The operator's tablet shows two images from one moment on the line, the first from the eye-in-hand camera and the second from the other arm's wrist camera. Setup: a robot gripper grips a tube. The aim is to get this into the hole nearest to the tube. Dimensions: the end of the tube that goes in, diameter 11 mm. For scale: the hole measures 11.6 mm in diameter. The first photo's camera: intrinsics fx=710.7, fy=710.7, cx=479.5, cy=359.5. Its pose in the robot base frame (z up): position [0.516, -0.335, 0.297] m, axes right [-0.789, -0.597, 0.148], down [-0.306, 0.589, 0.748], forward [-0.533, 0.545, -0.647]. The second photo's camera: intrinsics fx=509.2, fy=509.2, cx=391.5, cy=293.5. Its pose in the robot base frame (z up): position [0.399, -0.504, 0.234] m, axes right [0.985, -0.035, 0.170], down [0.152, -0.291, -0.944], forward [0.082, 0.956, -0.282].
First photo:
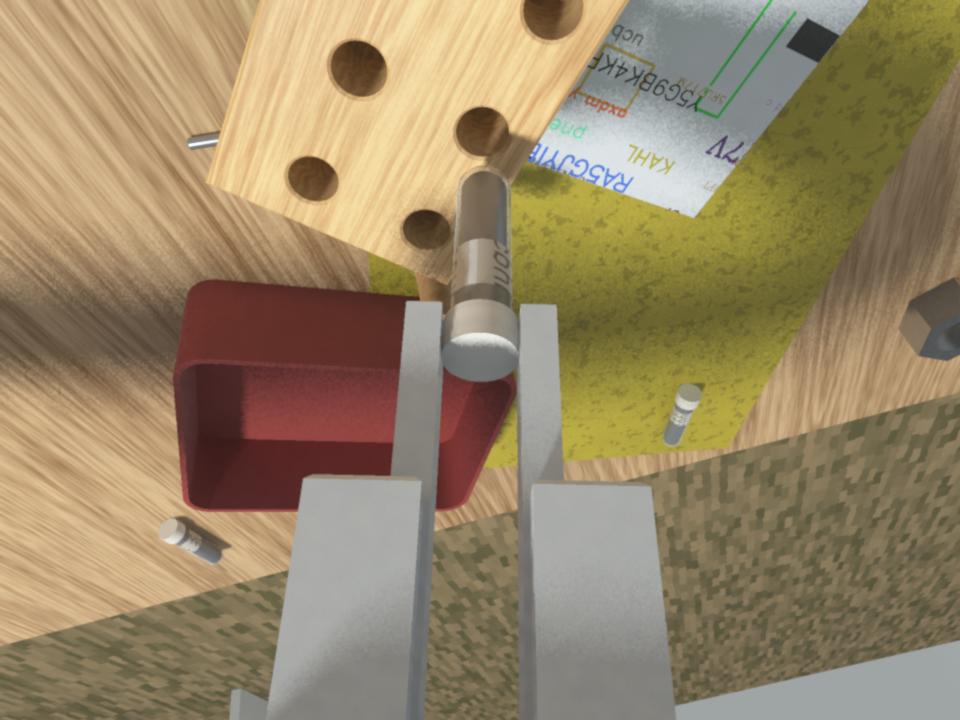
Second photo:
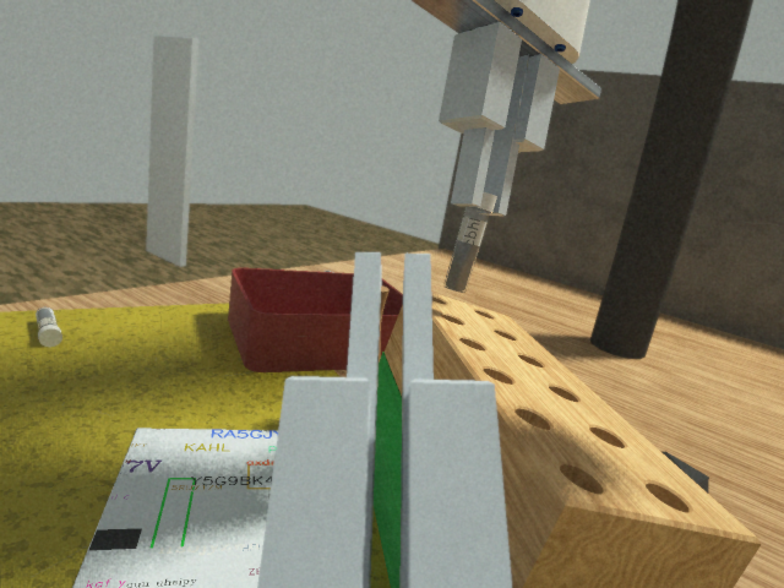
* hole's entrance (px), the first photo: (482, 133)
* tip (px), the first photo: (484, 185)
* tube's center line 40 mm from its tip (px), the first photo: (480, 330)
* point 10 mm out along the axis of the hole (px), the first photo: (482, 156)
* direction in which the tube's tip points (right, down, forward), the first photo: [0.02, -0.78, 0.62]
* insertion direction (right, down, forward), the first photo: [0.01, -0.70, 0.72]
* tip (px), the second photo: (454, 289)
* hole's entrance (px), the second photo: (452, 318)
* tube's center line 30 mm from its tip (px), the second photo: (472, 227)
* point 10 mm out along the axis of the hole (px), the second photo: (460, 299)
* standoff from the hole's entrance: 12.6 mm
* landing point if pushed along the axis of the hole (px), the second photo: (444, 313)
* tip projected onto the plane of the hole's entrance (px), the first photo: (484, 155)
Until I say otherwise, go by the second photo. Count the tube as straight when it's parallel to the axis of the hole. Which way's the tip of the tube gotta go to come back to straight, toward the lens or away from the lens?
Away
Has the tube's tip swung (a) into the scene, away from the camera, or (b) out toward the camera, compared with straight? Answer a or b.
b
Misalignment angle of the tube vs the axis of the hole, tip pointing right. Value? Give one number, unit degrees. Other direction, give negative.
5.7
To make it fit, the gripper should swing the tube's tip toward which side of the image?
Left
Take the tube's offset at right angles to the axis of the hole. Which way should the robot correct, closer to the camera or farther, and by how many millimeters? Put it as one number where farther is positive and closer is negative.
-2.8 mm
